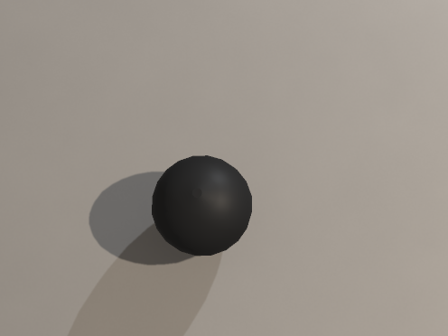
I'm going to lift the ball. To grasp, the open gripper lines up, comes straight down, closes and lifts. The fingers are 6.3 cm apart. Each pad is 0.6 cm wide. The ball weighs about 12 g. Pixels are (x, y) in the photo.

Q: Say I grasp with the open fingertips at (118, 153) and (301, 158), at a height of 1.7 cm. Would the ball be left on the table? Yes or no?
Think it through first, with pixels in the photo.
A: Way in: clear.
The fingers overlap it by 0.8 cm from their tips.
They meet a corner or a slope.
That's too steep for friction to hold.
Answer: Yes
